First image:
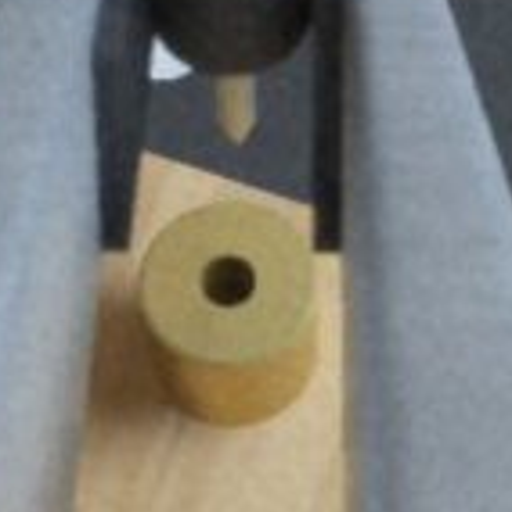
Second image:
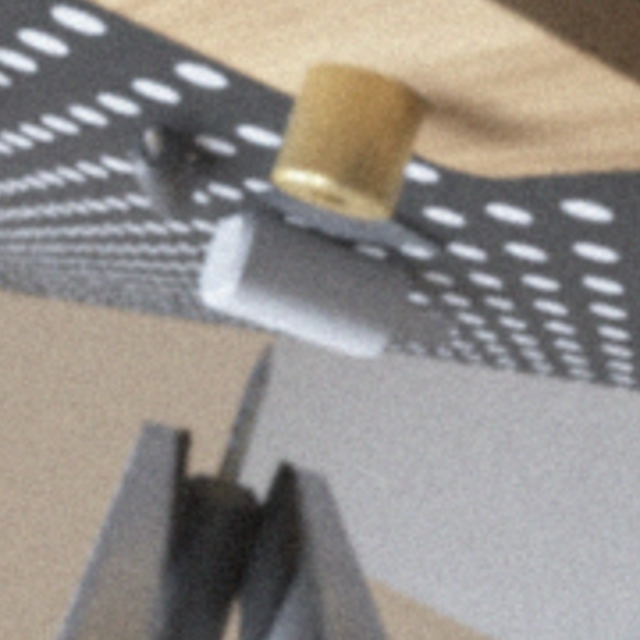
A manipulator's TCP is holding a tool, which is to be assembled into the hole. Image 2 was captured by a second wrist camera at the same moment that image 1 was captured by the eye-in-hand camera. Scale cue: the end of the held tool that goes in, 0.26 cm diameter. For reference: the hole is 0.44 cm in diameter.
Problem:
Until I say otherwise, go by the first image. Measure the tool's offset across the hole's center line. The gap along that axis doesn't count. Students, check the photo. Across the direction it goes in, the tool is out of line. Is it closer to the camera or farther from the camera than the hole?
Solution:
Farther

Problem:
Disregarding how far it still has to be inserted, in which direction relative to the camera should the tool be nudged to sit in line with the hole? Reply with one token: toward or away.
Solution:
toward

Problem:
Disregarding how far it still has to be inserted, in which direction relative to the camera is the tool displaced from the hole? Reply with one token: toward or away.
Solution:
away

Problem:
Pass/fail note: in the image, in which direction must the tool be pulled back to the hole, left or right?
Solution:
Left

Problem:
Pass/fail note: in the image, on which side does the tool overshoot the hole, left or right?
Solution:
Right
